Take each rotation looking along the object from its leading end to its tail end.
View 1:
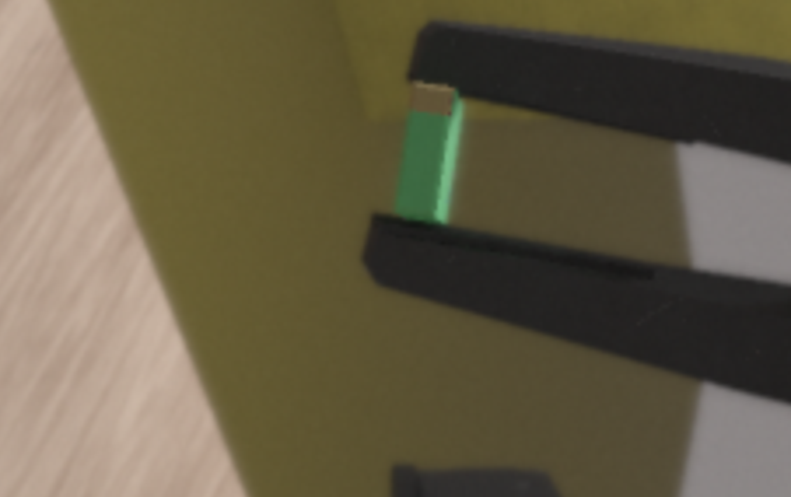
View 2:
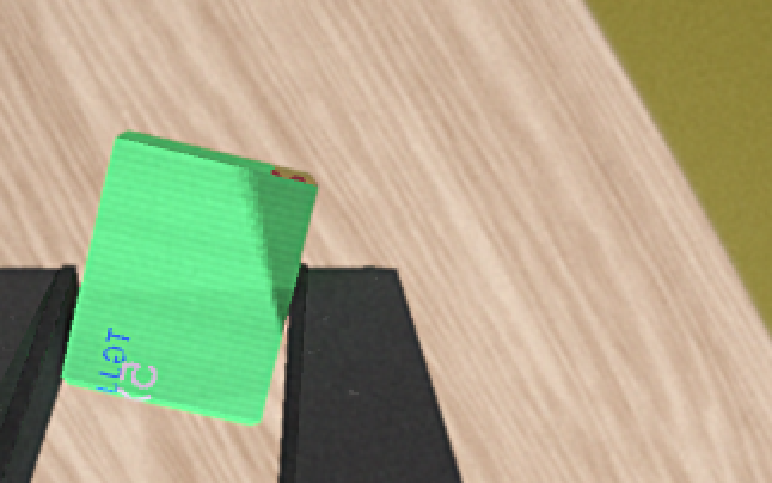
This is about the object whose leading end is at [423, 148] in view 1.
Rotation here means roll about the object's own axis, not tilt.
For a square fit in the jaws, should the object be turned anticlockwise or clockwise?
clockwise

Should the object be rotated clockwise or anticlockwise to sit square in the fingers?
clockwise
